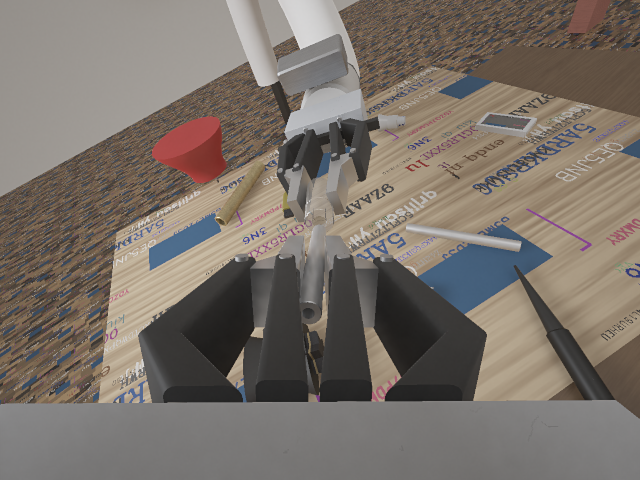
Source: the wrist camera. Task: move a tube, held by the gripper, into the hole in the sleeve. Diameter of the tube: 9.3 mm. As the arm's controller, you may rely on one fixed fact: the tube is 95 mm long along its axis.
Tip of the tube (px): [319, 231]
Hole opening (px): [319, 221]
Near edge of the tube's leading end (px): [319, 224]
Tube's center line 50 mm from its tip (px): [315, 261]
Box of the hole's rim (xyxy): [312, 216, 326, 227]
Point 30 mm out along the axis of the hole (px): [319, 249]
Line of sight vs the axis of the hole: 34°
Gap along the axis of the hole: 13.3 mm
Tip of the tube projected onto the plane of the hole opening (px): [319, 220]
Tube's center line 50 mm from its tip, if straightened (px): [319, 288]

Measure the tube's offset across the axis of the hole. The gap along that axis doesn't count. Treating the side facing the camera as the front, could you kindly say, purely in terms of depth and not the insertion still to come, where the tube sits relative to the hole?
In front of it

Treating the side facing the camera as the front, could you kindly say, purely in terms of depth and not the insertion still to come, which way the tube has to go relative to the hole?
Toward the back

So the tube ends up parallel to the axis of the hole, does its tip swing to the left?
Yes

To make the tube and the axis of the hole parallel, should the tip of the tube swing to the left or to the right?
Left

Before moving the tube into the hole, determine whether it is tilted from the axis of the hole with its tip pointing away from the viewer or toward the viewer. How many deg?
Away, 19°
